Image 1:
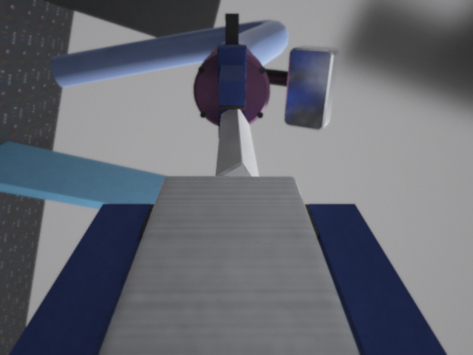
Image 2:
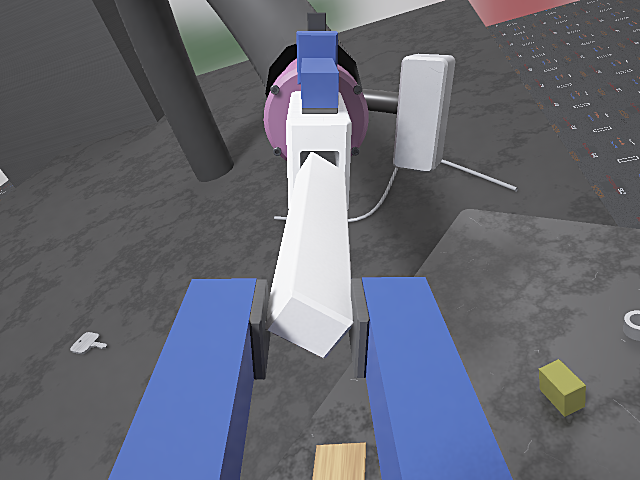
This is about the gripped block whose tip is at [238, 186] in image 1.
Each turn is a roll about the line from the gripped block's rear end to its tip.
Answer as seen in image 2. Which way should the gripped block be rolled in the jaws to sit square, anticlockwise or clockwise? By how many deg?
anticlockwise, 31.7°

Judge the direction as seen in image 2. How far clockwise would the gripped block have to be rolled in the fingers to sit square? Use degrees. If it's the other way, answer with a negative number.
-31.7

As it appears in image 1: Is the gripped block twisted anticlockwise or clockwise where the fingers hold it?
anticlockwise

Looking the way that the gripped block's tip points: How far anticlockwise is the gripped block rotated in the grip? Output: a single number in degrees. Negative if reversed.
-31.7
